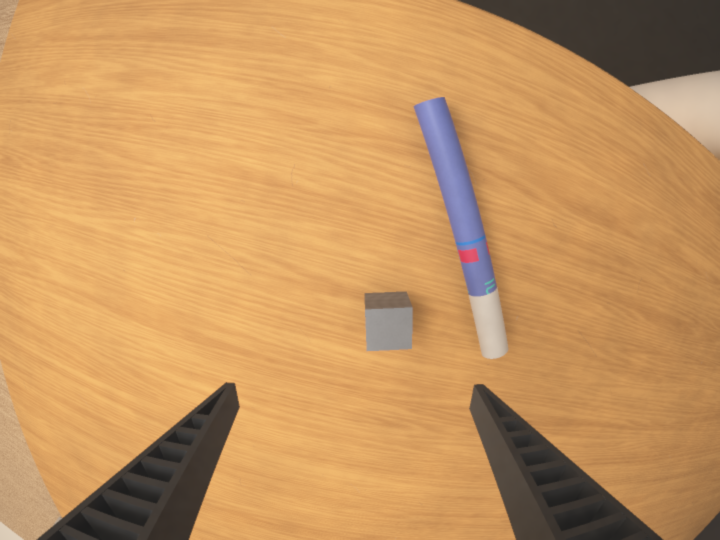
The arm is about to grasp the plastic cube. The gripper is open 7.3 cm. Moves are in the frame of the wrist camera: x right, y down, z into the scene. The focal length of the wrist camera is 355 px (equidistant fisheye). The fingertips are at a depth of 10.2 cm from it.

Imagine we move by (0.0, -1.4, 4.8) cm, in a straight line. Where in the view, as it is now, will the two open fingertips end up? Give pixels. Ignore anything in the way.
(271, 327) and (439, 328)

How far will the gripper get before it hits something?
All the way
